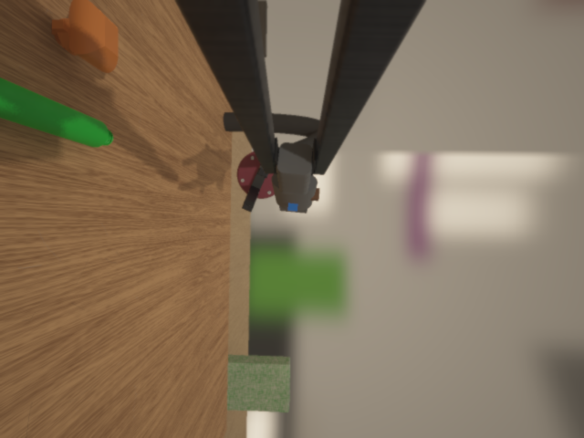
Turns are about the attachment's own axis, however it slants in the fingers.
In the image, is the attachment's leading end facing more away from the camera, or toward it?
away

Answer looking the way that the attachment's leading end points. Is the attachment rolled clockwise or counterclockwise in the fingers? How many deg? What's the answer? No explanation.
clockwise, 4.3°
